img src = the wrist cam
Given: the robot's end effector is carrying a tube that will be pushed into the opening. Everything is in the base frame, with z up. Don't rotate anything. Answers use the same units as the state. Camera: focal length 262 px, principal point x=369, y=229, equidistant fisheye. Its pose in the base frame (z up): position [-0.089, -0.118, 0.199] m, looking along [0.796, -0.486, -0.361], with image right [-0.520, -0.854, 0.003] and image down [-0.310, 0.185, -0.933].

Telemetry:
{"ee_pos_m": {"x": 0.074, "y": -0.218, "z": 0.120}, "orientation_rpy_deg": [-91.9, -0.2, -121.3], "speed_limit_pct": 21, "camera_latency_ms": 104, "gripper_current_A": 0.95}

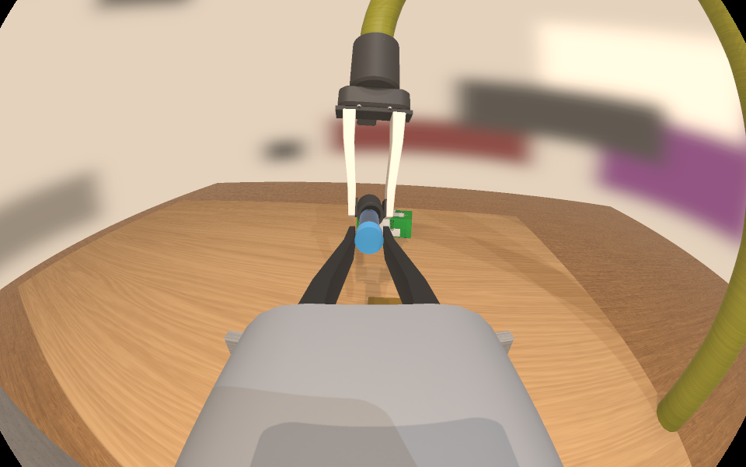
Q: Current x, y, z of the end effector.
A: {"x": 0.074, "y": -0.218, "z": 0.120}

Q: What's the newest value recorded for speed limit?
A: 21%
